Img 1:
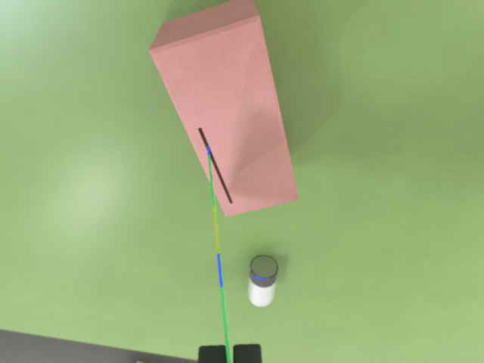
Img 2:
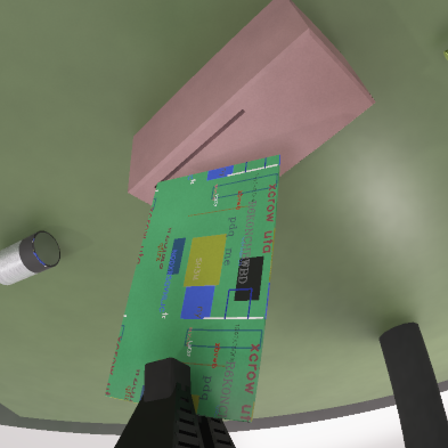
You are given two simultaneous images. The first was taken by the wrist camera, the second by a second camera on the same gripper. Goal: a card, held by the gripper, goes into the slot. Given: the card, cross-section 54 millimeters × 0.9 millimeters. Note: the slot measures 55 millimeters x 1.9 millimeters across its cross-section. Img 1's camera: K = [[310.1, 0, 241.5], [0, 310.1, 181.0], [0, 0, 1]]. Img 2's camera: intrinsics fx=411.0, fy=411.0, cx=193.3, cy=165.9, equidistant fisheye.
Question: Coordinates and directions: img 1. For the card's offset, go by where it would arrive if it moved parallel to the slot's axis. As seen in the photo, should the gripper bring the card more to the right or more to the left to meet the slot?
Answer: It should bring it more to the right.
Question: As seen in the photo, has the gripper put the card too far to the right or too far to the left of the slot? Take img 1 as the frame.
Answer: It has put it too far to the left.
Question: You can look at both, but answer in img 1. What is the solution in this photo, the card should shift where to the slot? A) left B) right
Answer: B
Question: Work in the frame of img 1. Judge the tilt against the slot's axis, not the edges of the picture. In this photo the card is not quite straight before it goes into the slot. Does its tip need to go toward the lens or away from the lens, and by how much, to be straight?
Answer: Away from the lens, 18°
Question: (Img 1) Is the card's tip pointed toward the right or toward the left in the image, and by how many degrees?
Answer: Toward the left, 6°
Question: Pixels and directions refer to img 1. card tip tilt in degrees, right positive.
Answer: -6
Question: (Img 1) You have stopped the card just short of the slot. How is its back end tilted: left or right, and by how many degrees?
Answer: Right, 6°
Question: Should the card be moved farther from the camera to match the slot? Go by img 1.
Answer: Yes
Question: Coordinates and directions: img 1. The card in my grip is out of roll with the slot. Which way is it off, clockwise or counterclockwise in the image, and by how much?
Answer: Clockwise, by 15°.
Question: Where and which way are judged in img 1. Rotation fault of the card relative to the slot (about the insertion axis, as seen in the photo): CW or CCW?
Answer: CW
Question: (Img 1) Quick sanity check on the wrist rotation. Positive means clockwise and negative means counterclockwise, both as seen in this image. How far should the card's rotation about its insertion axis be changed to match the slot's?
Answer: -15°
